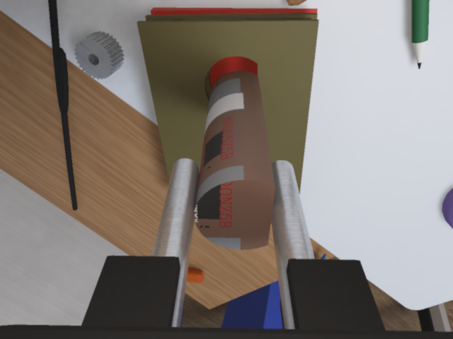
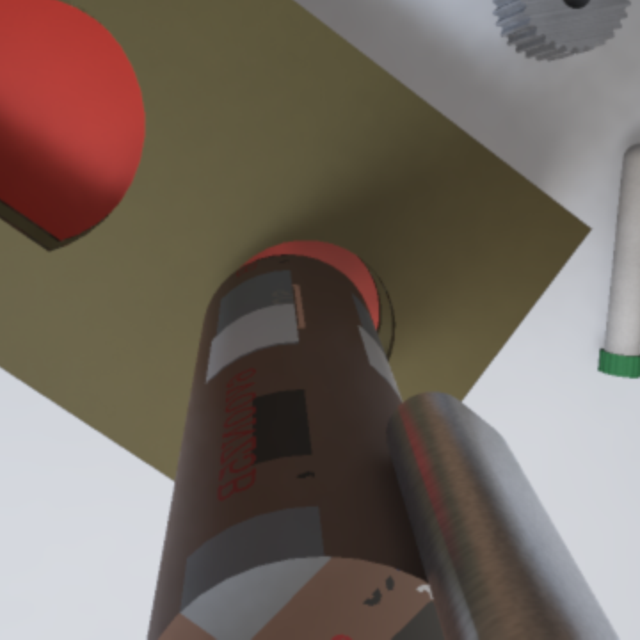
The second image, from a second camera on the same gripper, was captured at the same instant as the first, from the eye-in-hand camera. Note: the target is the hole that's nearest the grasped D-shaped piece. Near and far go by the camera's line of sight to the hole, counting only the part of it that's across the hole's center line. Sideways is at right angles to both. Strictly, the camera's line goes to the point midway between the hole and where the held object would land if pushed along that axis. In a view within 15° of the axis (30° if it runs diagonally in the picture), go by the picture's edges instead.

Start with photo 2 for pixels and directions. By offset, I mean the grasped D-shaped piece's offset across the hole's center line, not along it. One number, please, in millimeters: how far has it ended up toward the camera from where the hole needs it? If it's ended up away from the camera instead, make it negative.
+2.7 mm
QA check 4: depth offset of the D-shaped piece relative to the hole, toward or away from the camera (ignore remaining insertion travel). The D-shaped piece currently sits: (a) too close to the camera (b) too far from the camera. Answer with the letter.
a
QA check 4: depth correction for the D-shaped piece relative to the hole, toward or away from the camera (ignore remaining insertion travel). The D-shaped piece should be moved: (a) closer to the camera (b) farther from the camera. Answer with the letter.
b
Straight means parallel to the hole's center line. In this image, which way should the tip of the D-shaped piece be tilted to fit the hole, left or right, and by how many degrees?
Left, 7.0 degrees
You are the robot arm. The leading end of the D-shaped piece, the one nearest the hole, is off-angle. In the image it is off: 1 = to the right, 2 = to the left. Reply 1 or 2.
1
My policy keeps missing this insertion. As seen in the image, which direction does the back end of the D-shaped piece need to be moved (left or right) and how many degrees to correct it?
Right, 7.0 degrees
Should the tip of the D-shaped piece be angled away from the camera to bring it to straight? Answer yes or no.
yes
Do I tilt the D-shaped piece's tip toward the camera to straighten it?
No.
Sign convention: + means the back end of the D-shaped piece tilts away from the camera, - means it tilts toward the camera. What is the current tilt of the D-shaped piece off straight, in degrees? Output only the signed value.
+4.4
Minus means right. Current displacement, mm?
4.1 mm
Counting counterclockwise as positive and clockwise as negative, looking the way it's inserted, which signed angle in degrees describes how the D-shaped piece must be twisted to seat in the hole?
3.6°
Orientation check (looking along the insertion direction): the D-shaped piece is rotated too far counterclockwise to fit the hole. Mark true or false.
False
